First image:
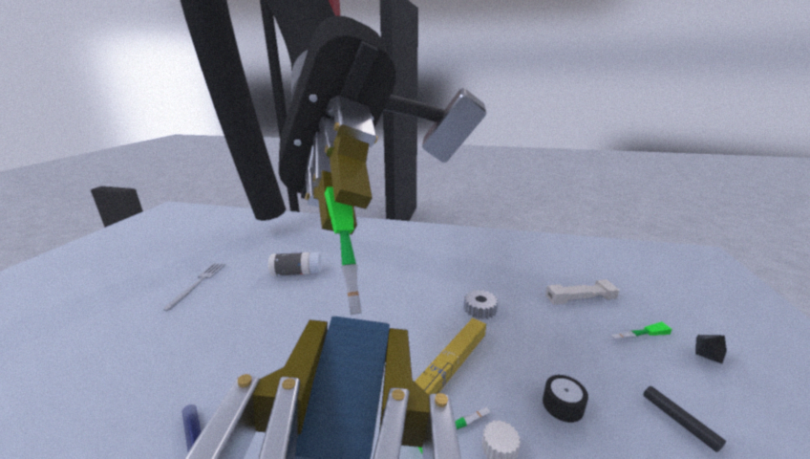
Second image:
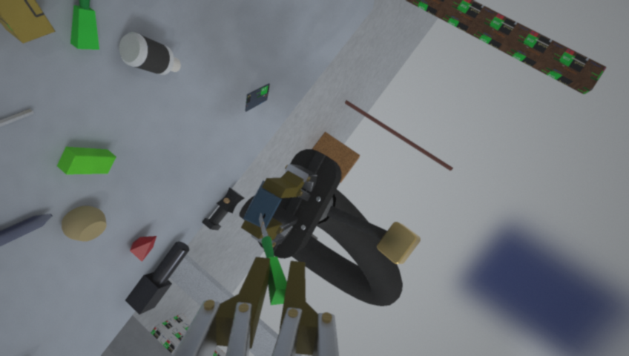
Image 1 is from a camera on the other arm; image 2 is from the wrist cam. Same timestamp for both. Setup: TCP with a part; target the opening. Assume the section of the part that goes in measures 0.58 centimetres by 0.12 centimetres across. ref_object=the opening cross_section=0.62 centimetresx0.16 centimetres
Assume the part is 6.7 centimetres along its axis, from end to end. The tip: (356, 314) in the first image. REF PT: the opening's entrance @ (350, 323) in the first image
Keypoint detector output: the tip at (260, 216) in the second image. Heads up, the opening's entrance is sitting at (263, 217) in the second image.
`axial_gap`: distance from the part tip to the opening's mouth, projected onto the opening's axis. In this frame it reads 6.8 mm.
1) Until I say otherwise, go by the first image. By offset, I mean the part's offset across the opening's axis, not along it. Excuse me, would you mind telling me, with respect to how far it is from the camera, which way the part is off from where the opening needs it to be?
Too far from the camera
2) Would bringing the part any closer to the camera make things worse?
No
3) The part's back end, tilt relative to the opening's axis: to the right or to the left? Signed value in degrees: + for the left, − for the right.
22
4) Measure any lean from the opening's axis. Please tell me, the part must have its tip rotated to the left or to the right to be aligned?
To the left.
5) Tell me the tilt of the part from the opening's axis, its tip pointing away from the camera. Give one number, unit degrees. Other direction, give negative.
22
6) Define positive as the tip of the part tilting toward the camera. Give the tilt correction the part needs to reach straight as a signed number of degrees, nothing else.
22
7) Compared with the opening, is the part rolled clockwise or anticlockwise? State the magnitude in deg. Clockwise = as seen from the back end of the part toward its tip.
Hard to tell from this view: somewhere between 4 degrees clockwise and 27 degrees anticlockwise. I'd look again from closer, or from another side.
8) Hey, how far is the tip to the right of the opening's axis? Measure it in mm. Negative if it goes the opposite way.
2
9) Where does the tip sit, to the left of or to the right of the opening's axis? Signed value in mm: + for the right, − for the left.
2
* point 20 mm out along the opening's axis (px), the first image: (359, 287)
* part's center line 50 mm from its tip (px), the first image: (342, 218)
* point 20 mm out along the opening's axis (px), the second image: (262, 224)
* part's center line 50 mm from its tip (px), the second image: (273, 271)
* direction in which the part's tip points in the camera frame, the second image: [-0.31, -0.55, 0.78]
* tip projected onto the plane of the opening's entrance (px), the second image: (261, 214)
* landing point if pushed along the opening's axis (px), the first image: (353, 326)
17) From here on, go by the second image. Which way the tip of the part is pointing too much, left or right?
It points too much to the left.
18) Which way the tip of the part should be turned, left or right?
It should be turned to the right.
